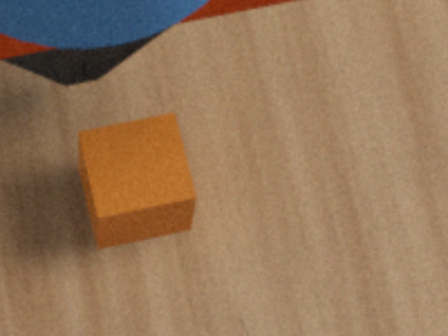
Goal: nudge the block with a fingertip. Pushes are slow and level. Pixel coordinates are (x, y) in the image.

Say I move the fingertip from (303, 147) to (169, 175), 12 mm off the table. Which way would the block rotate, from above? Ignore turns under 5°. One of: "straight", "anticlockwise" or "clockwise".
straight
